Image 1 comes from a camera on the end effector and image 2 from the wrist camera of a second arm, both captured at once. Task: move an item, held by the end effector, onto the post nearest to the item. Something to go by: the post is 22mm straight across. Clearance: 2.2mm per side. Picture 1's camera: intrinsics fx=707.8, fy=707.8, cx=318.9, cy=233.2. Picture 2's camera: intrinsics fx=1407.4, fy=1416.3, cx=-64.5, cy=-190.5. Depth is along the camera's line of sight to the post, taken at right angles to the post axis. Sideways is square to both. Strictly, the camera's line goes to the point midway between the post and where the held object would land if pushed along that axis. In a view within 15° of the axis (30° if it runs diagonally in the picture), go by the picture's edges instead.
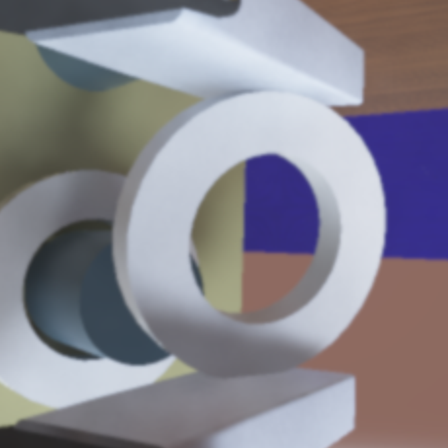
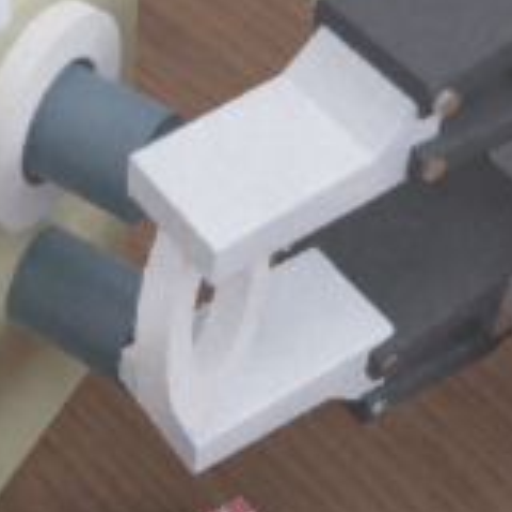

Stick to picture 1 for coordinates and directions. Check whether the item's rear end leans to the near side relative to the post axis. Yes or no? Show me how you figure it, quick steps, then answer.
Leading end at (250, 232)
10 mm back along its center line: (282, 245)
If it were straight, that would be at (288, 233)
The difference has a component of 3.9 px to the near side
At about 5.43 px/mm, that's 3.9 / 5.43 = 0.7 mm
Its rear end leans asin(0.7 / 10) = 4° that way, so its leading end points to the far side
Final answer: Yes
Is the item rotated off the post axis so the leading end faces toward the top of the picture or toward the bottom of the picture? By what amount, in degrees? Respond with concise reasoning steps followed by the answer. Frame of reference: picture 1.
Leading end at (250, 232)
10 mm back along its center line: (282, 245)
If it were straight, that would be at (288, 233)
The difference has a component of 12.6 px toward the bottom of the picture
At about 6.77 px/mm, that's 12.6 / 6.77 = 1.9 mm
Its rear end leans asin(1.9 / 10) = 11° that way, so its leading end points toward the top of the picture
Final answer: 11 deg up
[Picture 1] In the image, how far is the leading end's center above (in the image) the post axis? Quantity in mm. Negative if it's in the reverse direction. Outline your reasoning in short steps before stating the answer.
Leading end at (250, 232), post at (145, 298)
Gap along the axis ≈ 13.9 mm
Pushed straight on, it lands at (205, 231)
Its miss has a component of 72.6 px toward the top of the picture
Scale that way ≈ 5.93 px/mm
Offset = 72.6 / 5.93 = 12.2 mm
Final answer: 12.2
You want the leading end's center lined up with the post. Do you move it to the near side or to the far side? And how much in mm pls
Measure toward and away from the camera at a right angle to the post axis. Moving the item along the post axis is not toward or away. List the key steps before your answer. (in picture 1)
Picture 1: leading end at (250, 232), post at (145, 298)
Picture 2: leading end at (190, 286), post at (155, 168)
Let g be the gap along the axis, d the offset away from picture 1's camera, and s the offset downward in picture 1
s ≈ -12.2 mm
In picture 1 it looks 13.8 mm out along the axis: 0.45 g + 0.89 d + 0.1 s = 13.8
In picture 2 it looks 13.8 mm out along the axis: 0.95 g - 0.21 d - 0.22 s = 13.8
Solving: g = 13.9 mm, d = 9.9 mm
Final answer: 9.9 mm to the near side
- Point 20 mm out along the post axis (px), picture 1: (208, 310)
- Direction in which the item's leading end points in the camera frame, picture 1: [-0.55, -0.19, 0.81]
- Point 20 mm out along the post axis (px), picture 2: (254, 219)
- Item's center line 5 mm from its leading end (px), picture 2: (216, 295)
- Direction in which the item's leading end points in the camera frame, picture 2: [-0.82, -0.11, 0.56]
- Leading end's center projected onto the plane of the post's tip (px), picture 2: (122, 249)
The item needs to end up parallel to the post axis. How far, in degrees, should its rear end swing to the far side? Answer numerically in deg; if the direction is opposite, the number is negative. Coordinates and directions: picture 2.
5
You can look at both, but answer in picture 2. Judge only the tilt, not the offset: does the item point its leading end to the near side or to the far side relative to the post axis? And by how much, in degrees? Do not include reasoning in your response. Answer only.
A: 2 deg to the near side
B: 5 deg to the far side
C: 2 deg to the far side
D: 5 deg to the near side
B
